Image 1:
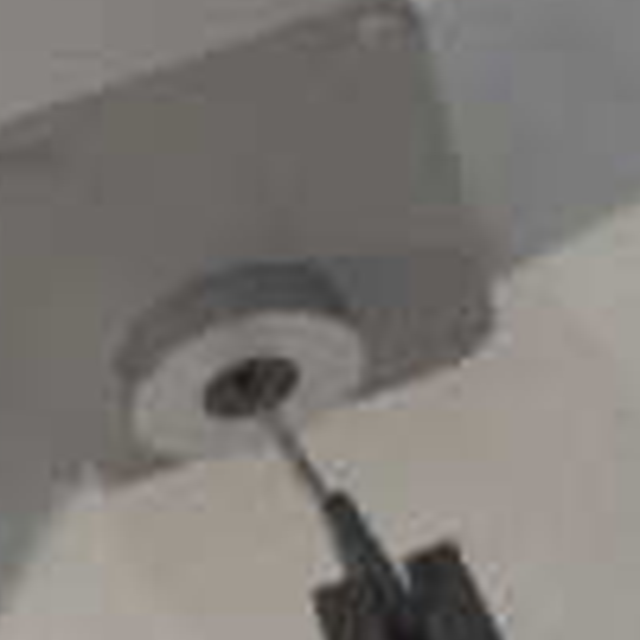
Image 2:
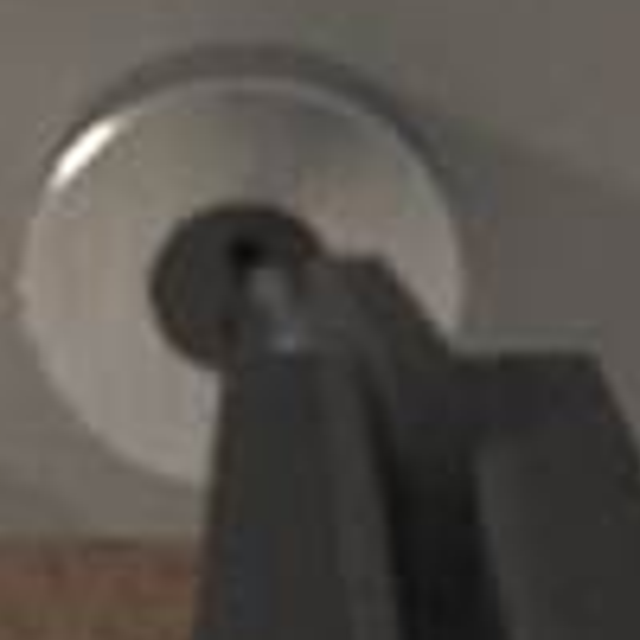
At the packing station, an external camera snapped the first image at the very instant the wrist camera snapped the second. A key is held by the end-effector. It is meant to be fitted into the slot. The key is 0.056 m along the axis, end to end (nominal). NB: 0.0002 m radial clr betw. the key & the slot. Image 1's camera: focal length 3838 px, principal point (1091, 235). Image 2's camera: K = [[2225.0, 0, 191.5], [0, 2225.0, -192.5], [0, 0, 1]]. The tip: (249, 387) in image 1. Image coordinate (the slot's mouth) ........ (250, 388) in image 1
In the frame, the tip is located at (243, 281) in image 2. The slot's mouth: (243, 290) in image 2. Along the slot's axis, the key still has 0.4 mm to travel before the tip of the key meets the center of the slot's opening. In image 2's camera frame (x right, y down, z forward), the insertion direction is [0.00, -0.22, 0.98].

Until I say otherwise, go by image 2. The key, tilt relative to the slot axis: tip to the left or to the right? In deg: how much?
9° left
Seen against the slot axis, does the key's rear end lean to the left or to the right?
Right
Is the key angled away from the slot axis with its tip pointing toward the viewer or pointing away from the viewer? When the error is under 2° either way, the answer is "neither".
Away
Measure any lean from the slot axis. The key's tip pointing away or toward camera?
away
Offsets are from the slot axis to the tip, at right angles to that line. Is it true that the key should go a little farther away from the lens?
Yes
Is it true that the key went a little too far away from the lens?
No
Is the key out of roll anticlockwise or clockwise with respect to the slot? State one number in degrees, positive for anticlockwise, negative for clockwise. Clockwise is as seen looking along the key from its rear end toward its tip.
0
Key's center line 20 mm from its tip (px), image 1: (311, 485)
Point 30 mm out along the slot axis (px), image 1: (317, 565)
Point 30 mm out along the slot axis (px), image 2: (255, 512)
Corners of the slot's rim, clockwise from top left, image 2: (225, 237), (261, 237), (260, 342), (225, 342)
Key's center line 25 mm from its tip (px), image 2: (314, 410)
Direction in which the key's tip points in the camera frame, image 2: [-0.15, -0.10, 0.98]
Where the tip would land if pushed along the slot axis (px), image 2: (243, 278)
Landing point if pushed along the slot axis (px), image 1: (248, 384)
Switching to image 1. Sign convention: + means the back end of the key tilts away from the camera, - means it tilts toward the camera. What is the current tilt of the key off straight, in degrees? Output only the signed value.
-7
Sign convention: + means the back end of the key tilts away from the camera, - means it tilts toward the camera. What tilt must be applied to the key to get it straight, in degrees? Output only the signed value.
+7
